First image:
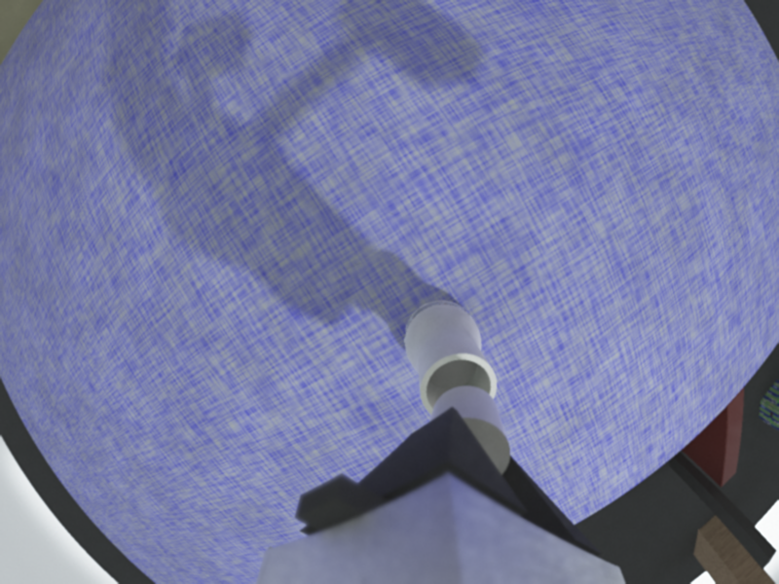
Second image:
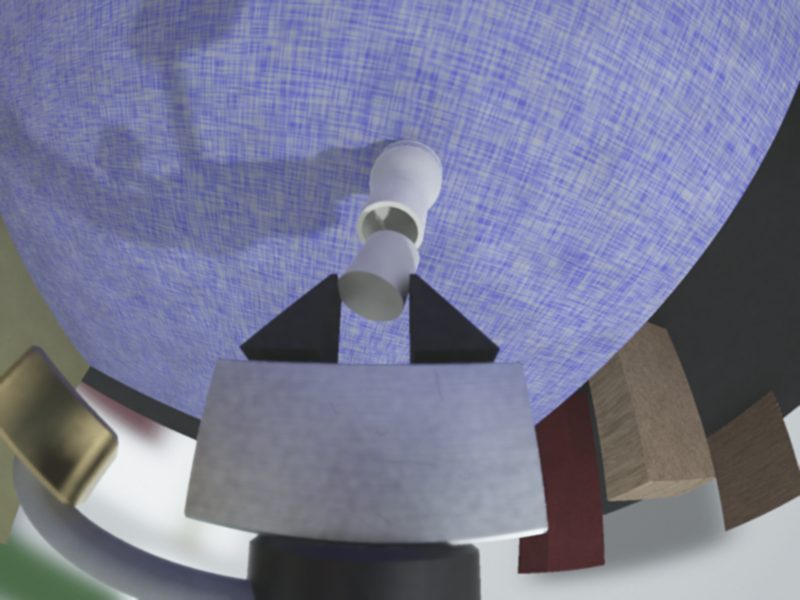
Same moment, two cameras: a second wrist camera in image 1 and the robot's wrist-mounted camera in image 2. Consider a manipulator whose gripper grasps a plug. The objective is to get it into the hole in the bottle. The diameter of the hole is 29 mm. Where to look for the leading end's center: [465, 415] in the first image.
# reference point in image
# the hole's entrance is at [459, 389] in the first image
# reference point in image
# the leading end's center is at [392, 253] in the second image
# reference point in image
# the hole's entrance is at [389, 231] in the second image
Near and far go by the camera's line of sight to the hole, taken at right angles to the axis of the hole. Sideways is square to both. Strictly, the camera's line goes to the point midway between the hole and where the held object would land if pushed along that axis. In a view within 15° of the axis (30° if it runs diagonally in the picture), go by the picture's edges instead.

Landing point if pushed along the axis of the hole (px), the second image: [396, 236]
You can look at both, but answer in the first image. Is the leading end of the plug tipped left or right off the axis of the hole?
Right
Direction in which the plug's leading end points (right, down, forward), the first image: [0.22, -0.12, 0.97]
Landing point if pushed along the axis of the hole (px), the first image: [459, 398]
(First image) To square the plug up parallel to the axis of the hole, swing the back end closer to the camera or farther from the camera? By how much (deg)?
6.9° farther
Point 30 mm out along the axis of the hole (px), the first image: [471, 426]
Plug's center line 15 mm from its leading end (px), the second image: [381, 274]
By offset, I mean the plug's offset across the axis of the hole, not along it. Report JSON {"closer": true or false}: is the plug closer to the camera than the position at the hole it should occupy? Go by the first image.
{"closer": false}
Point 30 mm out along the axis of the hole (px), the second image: [378, 267]
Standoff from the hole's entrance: 15 mm
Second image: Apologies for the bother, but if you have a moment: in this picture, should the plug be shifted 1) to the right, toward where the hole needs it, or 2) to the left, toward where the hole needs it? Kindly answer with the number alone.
2
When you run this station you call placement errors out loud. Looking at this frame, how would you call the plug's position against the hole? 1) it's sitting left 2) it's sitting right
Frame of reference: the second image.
2
